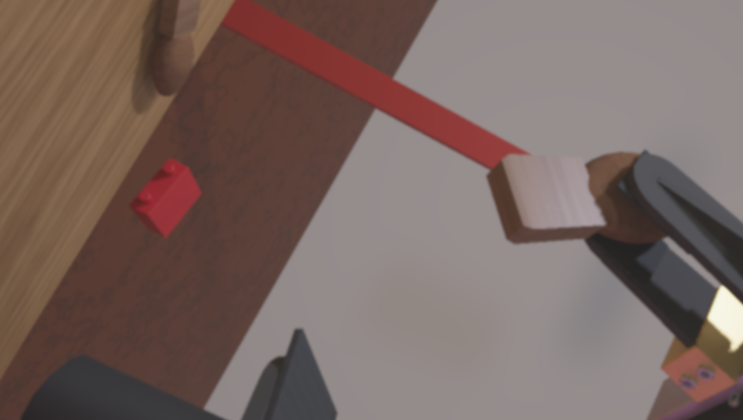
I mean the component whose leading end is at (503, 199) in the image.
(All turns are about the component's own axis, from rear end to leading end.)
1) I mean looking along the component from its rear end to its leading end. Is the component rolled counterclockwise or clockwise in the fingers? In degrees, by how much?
counterclockwise, 6°
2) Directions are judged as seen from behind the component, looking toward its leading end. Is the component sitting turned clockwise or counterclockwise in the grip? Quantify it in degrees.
counterclockwise, 6°
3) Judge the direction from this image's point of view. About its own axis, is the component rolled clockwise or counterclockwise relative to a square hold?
clockwise
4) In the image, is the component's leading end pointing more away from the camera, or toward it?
toward
